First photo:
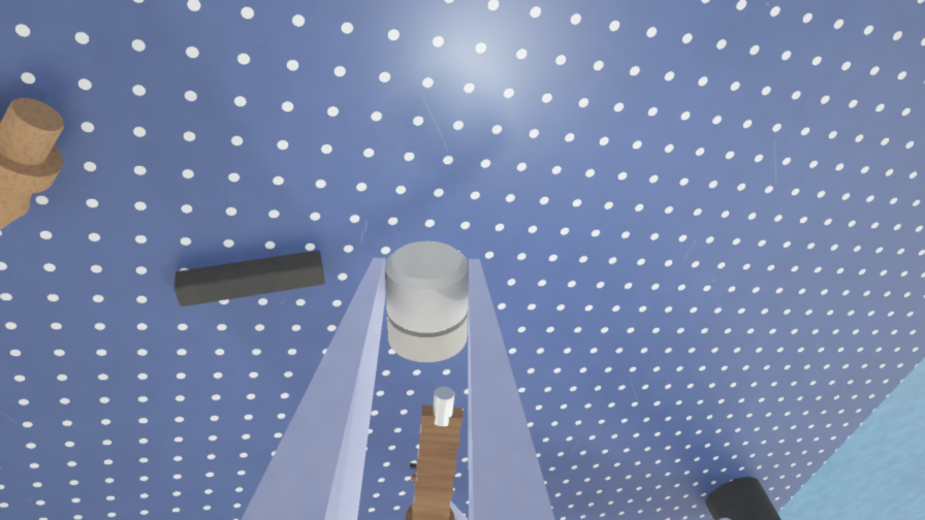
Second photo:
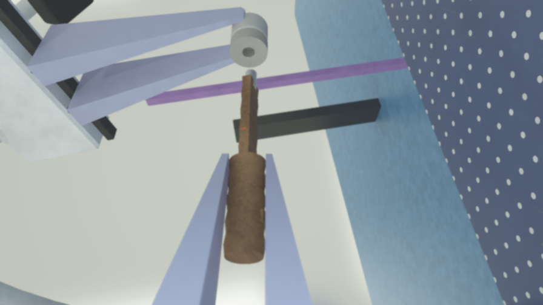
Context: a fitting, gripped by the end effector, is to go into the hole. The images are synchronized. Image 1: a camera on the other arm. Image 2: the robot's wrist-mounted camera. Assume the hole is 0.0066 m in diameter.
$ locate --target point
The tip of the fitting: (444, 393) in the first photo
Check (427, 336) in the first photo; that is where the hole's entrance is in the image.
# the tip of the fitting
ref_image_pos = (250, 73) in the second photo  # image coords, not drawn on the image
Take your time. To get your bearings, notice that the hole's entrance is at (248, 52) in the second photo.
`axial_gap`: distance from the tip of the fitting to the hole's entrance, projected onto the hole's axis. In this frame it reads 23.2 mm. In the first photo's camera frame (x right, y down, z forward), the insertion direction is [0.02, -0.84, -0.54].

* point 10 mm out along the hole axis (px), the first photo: (428, 365)
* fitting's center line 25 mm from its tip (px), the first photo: (437, 456)
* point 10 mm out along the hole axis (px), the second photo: (248, 64)
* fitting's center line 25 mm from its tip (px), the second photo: (249, 112)
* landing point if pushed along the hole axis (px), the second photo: (252, 44)
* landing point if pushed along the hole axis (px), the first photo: (444, 328)

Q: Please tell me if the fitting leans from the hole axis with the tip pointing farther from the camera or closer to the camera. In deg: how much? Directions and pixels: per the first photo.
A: 1° farther

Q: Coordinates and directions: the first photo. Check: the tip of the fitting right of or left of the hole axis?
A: right

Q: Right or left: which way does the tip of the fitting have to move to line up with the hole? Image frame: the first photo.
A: left

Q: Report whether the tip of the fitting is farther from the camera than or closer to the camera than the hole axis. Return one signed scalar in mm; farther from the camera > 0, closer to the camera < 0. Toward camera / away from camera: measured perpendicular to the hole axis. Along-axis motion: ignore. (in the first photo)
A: 3.3

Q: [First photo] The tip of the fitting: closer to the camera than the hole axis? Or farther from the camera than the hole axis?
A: farther

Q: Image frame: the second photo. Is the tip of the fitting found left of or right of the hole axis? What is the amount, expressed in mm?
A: 1.6 mm right

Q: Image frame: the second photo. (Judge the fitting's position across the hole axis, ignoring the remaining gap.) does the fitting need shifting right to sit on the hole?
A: no

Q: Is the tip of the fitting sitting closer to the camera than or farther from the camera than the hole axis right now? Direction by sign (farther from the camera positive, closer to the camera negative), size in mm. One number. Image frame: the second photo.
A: -5.3

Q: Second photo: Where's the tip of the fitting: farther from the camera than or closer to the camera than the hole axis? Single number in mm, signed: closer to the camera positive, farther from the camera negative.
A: 5.3
